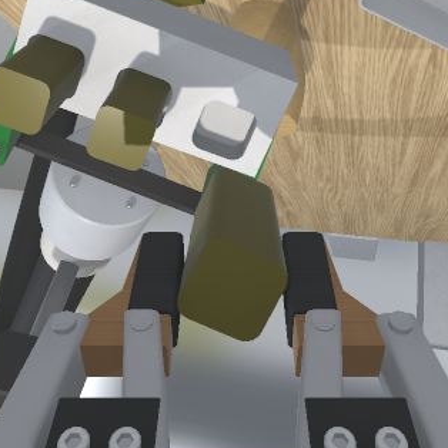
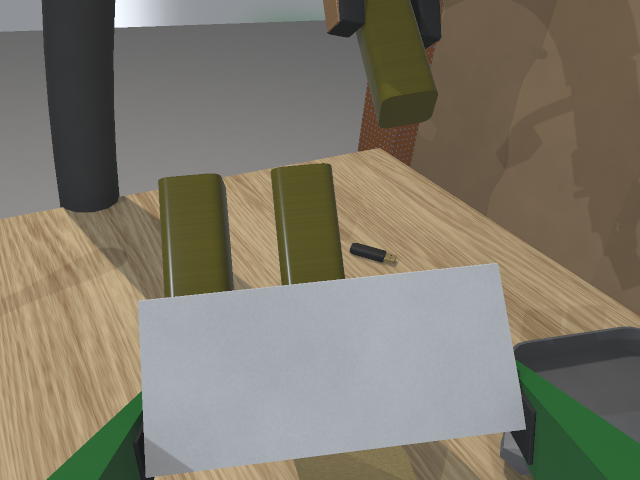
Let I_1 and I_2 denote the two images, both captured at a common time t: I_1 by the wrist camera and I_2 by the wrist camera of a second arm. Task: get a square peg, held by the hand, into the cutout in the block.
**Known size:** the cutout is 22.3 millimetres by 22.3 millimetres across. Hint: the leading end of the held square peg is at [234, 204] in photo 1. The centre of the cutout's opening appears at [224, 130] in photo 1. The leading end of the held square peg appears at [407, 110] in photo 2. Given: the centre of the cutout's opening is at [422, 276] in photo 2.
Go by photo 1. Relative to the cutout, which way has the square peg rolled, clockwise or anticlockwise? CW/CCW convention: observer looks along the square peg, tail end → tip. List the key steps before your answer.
Across its tip, its midline runs from [204, 191] to [263, 217]
Matched to the cutout, that would run from [203, 193] to [264, 216]
So it's rolled about 3° clockwise
=> Clockwise

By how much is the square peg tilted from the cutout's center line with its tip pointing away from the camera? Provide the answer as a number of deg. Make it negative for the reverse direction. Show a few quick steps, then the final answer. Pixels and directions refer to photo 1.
Tip at [234, 204]
50 mm back along its center line: [232, 289]
If it were straight, that would be at [230, 323]
The difference has a component of 31.5 px nearer to the camera
At about 3.7 px/mm, that's 31.5 / 3.7 = 8.5 mm
Its tail end leans asin(8.5 / 50) = 10° that way, so its tip points further from the camera
=> 10

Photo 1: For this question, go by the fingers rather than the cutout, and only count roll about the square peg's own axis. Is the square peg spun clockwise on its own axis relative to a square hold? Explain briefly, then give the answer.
Across its tip, its midline runs from [204, 191] to [263, 217]
Square in the fingers, that would run from [201, 204] to [266, 204]
So it's rolled about 25° clockwise
=> Yes

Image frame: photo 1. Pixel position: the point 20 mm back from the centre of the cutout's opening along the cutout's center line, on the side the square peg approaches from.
[222, 152]

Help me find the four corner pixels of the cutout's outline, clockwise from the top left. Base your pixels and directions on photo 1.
[207, 96], [260, 116], [239, 163], [188, 144]

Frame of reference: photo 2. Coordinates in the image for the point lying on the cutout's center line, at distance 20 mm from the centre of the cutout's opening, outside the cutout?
[413, 215]

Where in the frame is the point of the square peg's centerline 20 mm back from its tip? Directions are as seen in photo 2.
[394, 63]

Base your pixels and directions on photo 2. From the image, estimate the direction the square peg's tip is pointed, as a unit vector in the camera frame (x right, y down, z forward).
[0.17, 0.92, -0.34]

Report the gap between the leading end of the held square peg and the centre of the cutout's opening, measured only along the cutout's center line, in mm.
58.1 mm

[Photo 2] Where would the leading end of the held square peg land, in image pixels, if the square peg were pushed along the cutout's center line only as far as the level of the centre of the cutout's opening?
[432, 275]

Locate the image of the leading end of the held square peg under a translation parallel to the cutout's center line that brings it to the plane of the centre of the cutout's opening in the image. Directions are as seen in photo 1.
[236, 129]

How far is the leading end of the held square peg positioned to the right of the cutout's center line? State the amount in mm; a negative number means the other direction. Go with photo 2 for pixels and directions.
3.4
